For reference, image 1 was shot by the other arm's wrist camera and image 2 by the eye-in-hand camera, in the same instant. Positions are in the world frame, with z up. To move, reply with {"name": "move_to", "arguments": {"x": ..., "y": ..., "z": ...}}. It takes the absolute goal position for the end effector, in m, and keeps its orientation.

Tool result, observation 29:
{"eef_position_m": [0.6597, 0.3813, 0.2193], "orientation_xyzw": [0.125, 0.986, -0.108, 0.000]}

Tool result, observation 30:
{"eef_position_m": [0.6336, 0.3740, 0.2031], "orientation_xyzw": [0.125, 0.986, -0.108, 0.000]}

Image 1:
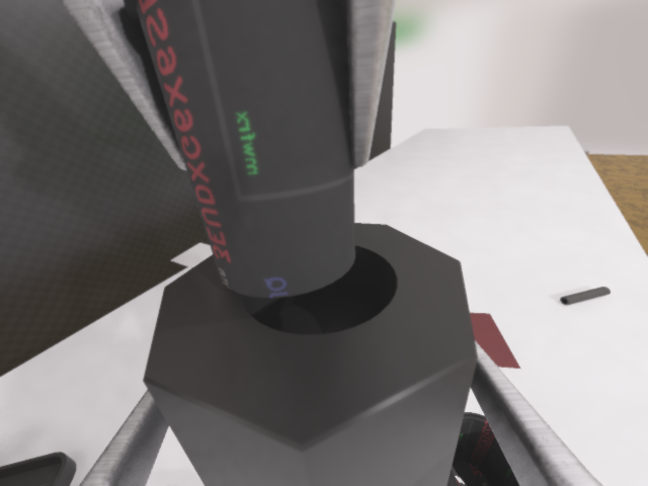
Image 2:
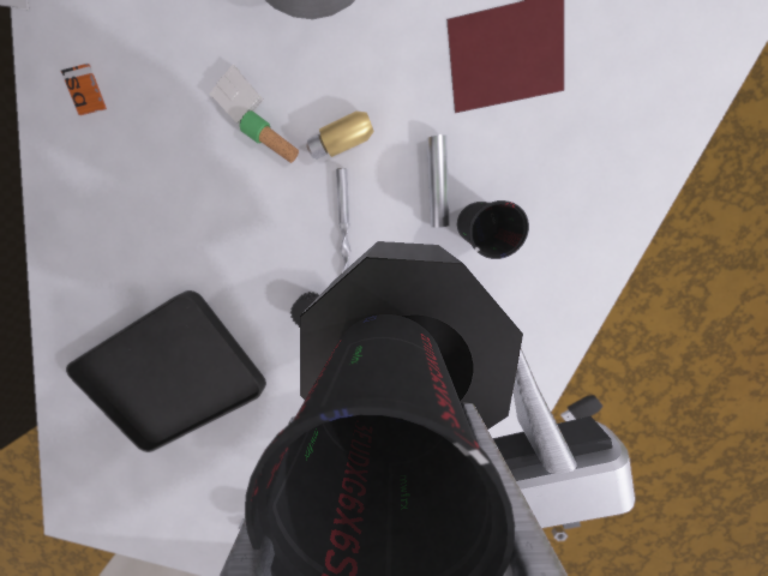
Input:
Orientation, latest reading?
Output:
[0.125, 0.986, -0.108, 0.000]
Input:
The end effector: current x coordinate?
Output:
0.6336 m
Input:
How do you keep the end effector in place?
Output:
{"name": "move_to", "arguments": {"x": 0.6336, "y": 0.3740, "z": 0.2031}}
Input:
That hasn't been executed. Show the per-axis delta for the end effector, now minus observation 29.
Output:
[-0.0261, -0.0073, -0.0162]
